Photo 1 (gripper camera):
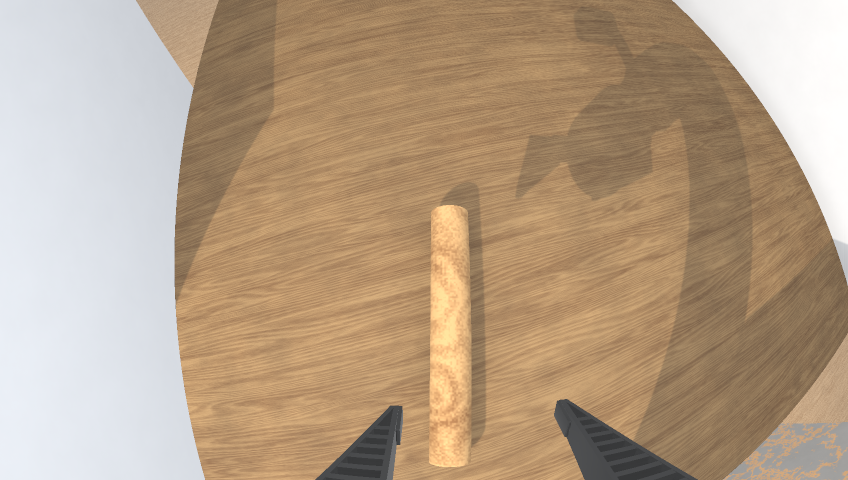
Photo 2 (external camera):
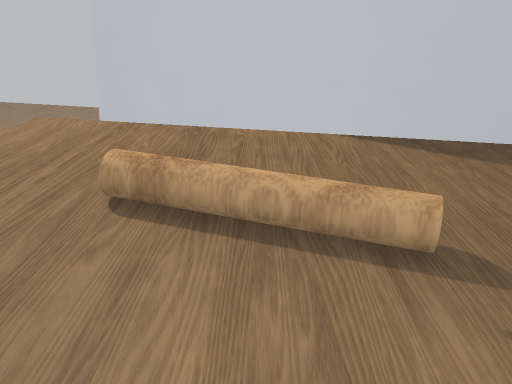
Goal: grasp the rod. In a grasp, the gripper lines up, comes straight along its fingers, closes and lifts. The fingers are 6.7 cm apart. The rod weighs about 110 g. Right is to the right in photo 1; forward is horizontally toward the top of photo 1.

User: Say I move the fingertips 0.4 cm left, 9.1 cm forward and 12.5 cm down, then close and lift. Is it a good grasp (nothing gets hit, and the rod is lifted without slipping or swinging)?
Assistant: Yes.

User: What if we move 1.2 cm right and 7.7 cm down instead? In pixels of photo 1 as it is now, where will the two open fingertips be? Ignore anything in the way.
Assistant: [430, 397] and [532, 394]

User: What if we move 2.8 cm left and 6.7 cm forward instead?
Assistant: [344, 264] and [488, 266]

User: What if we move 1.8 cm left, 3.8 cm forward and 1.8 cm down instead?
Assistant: [369, 330] and [504, 331]

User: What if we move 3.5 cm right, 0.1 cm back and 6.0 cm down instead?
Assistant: [469, 401] and [574, 393]
